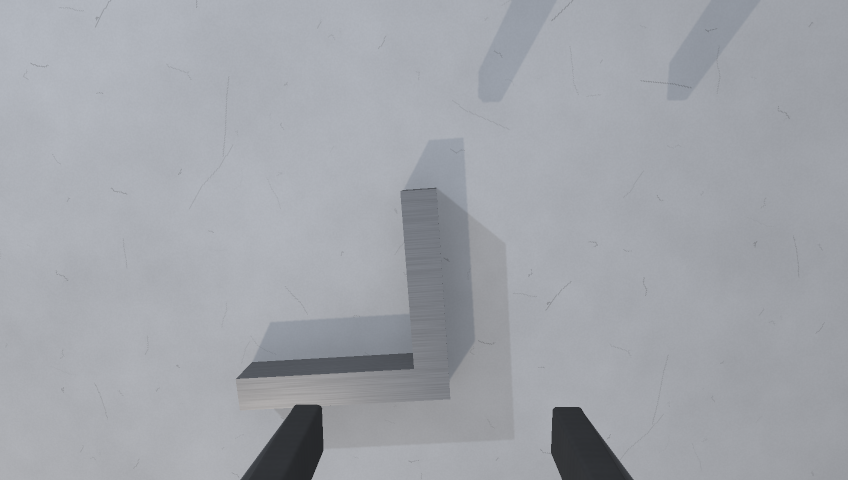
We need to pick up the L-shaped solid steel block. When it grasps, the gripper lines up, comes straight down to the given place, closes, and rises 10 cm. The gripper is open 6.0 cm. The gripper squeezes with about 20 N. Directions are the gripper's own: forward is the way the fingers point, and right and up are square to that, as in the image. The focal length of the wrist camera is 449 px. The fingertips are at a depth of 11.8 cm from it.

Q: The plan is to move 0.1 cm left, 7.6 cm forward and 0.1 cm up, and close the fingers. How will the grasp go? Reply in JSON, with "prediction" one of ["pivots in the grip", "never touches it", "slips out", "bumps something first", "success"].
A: {"prediction": "success"}

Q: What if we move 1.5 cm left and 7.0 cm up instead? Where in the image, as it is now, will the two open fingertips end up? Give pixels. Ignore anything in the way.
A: [250, 160] and [497, 159]

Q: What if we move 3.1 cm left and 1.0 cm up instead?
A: [206, 390] and [434, 392]

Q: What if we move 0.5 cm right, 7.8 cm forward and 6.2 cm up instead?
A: [375, 185] and [520, 185]

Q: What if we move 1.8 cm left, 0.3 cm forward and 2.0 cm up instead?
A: [255, 352] and [481, 353]

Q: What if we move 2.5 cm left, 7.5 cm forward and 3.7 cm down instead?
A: [311, 412] and [446, 413]
